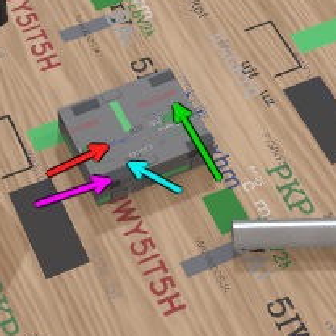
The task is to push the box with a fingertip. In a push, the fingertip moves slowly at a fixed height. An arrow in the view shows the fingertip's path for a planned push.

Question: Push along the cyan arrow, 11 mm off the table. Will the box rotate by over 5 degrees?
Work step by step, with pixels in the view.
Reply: The push goes from (179, 190) to (130, 164).
In the view, it goes mostly left.
The center of mass is at (135, 135).
The push's line passes below the center of mass.
Pushing left, below the center of mass, turns it clockwise.
Answer: Yes.
